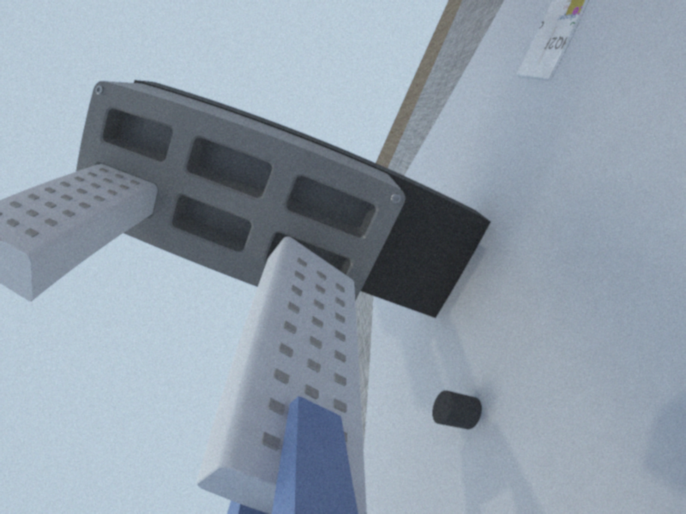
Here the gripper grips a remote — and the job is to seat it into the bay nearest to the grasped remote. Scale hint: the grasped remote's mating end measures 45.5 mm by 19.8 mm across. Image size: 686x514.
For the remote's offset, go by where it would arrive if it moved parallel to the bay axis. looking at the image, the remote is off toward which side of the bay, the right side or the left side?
the right side

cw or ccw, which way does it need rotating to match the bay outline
ccw

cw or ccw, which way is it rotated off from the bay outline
cw

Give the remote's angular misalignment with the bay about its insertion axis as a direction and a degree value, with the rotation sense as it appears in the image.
clockwise 15 deg

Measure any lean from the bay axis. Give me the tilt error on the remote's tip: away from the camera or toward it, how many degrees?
Toward the camera, 5°
